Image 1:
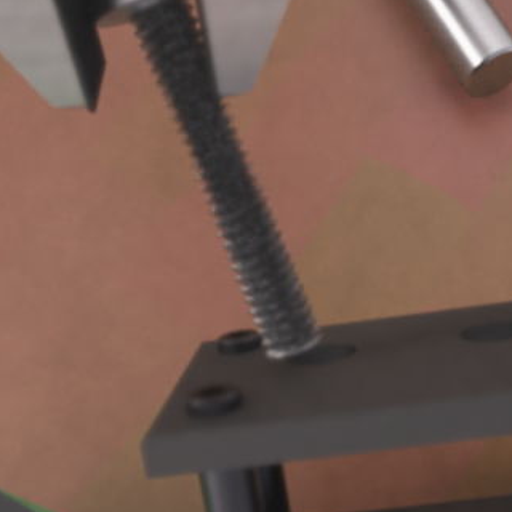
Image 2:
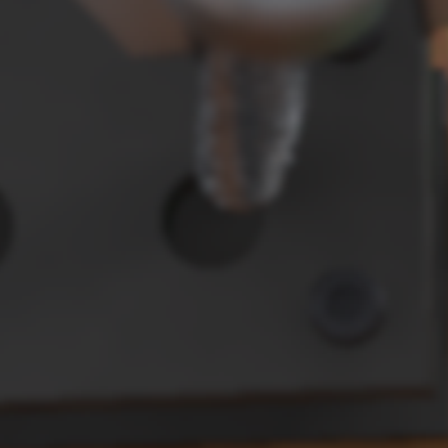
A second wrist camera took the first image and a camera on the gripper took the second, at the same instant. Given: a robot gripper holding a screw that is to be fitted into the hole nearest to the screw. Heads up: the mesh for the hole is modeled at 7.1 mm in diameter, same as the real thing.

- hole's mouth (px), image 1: [321, 354]
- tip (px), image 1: [295, 346]
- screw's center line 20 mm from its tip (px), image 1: [216, 151]
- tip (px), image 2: [241, 167]
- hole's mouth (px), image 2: [212, 217]
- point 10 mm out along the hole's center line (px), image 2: [180, 176]
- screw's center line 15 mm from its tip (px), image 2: [253, 88]
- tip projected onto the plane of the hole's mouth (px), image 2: [245, 175]
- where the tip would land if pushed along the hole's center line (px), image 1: [298, 364]
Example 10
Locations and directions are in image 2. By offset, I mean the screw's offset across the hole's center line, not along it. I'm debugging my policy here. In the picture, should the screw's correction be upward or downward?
Downward
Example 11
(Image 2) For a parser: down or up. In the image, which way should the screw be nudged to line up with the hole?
down
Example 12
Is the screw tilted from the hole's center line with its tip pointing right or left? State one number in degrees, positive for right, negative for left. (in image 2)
-13
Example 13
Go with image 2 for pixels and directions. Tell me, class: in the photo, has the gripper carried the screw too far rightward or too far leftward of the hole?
It has carried it too far rightward.
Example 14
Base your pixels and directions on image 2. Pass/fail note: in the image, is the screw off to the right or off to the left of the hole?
Off to the right
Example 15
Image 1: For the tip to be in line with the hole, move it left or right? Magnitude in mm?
2 mm right
